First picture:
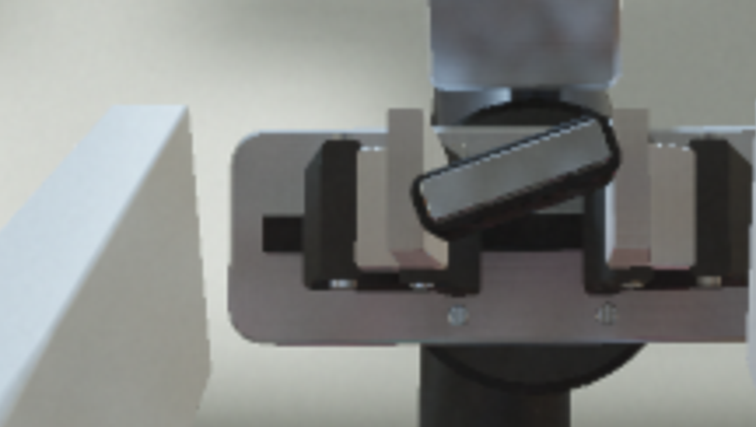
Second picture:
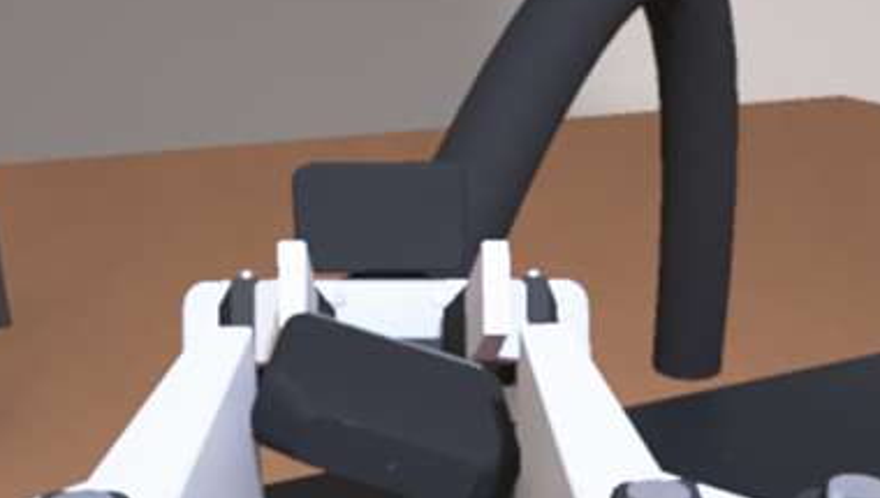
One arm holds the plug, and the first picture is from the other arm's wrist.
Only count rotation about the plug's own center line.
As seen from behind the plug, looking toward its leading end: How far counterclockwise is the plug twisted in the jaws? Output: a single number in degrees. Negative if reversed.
-19
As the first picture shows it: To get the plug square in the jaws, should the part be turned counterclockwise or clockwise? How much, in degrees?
Clockwise, 19°
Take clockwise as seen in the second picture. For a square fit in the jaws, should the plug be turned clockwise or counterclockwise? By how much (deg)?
Counterclockwise, 19°
